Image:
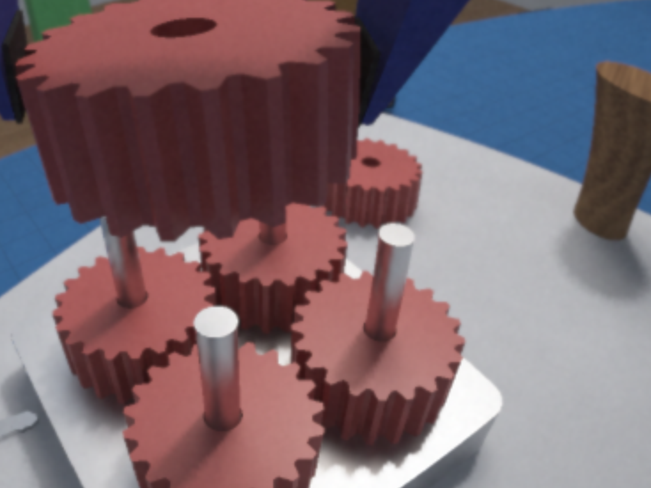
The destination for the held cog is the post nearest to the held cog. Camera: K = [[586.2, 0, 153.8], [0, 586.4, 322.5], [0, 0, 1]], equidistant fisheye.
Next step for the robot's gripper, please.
It's lined up and straight, so guide it straight on.
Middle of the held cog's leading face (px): (199, 147)
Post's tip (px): (215, 321)
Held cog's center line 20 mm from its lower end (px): (186, 45)
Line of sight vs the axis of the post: 45 degrees
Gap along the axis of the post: 45 mm
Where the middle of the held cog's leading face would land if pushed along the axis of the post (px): (215, 322)
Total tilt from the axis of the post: 1 degree
